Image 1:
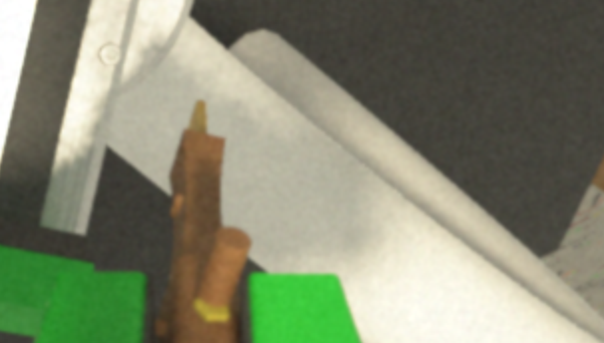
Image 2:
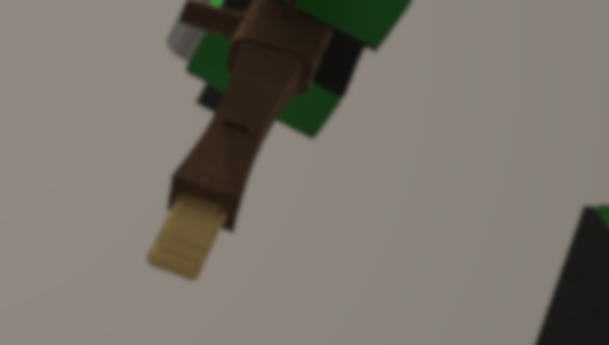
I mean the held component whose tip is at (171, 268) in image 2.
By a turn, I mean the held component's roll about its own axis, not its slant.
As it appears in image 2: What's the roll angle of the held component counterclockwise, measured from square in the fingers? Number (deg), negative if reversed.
15.4
